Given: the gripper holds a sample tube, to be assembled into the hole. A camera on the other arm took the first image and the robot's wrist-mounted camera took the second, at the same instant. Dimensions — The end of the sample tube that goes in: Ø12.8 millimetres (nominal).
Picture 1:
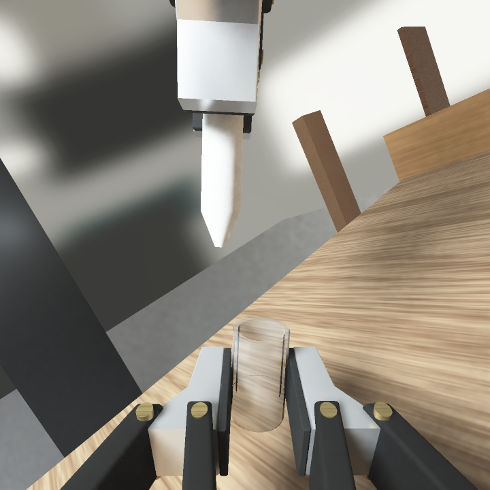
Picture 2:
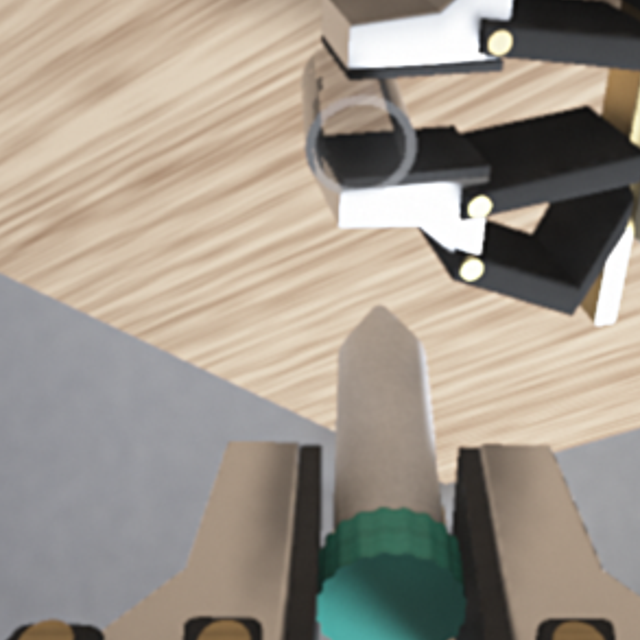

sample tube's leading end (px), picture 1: (219, 246)
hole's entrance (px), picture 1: (261, 329)
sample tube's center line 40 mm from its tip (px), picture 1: (223, 121)
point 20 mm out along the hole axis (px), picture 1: (264, 275)
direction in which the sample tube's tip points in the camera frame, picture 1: [-0.03, 0.99, 0.10]
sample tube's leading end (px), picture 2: (379, 313)
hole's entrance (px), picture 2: (361, 147)
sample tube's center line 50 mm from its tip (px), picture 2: (390, 580)
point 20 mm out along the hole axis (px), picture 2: (371, 198)
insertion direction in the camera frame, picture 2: [-0.10, -0.38, 0.92]
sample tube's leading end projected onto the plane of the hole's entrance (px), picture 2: (363, 222)
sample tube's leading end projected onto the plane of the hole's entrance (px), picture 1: (217, 329)
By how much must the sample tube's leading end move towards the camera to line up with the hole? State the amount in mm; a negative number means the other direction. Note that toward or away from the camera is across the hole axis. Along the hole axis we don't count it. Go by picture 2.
15.4
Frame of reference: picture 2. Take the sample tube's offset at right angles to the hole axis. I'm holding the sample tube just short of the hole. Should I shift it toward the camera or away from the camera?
I should shift it toward the camera.
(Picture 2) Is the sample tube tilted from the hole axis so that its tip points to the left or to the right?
right
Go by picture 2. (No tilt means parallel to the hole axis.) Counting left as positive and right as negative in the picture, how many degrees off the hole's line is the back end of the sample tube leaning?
5°
